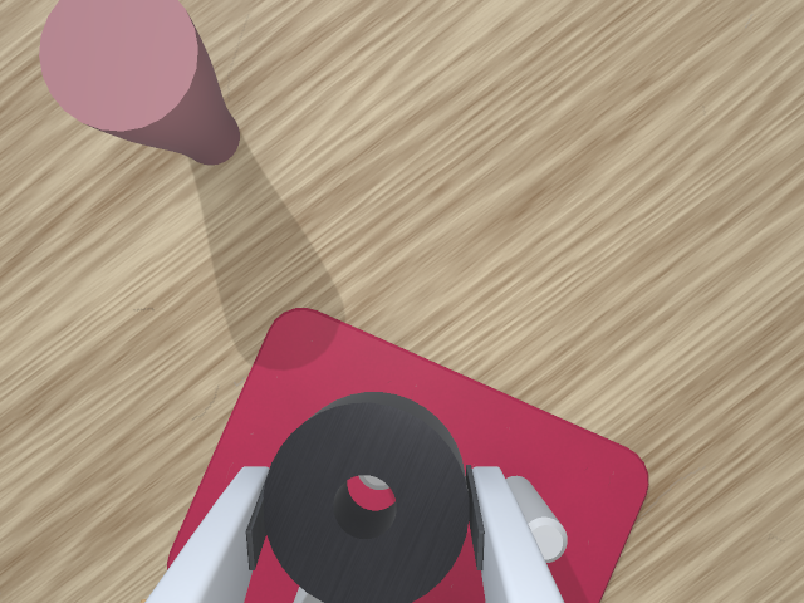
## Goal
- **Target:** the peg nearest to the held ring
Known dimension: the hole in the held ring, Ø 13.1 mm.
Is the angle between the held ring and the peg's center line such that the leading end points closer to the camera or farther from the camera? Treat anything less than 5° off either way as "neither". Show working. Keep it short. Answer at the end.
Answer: If it were straight, the held ring would be seen about 16° from end-on
It's seen about 17° from end-on
Its back end leans 17 - 16 = 1° farther from the camera, so its leading end points closer to the camera
Answer: neither
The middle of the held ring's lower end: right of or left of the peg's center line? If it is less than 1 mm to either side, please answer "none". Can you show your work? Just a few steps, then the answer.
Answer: Leading end at (374, 482), peg at (379, 468)
Gap along the axis ≈ 8.4 mm
Pushed straight on, it lands at (376, 472)
Its miss has a component of 2.6 px left
Scale that way ≈ 4.01 px/mm
Offset = 2.6 / 4.01 = 0.6 mm
Answer: none
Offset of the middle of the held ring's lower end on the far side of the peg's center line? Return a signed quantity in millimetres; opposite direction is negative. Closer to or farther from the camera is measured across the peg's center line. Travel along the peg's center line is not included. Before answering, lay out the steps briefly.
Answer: Leading end at (374, 482), peg at (379, 468)
Gap along the axis ≈ 8.4 mm
Pushed straight on, it lands at (376, 472)
Its miss has a component of 4.5 px farther from the camera
Scale that way ≈ 4.02 px/mm
Offset = 4.5 / 4.02 = 1.1 mm
Answer: 1.1
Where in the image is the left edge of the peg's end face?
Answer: (362, 466)
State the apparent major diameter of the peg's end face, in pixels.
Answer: 34 px
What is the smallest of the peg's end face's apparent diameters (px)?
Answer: 34 px
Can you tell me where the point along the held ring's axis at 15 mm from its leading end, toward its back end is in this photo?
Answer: (366, 502)
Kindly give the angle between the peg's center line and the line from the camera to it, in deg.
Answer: 15°
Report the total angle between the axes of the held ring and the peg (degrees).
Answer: 4°
